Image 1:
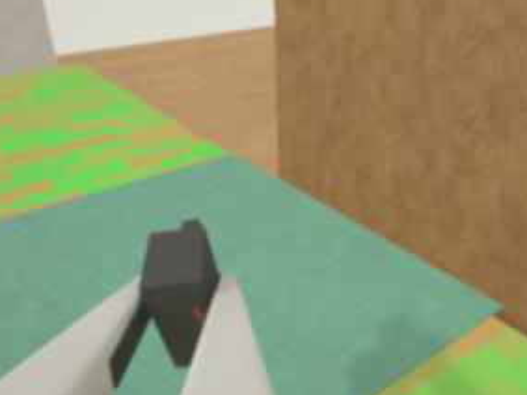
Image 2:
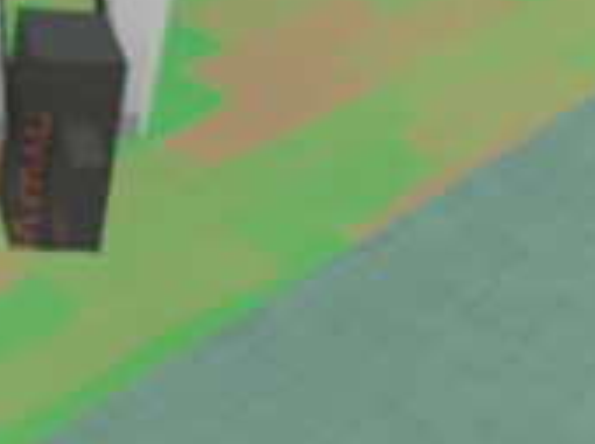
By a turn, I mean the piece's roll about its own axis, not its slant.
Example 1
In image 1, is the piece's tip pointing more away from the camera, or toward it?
Away
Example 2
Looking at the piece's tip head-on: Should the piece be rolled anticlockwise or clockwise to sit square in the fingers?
Anticlockwise
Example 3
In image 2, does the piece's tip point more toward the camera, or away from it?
Toward
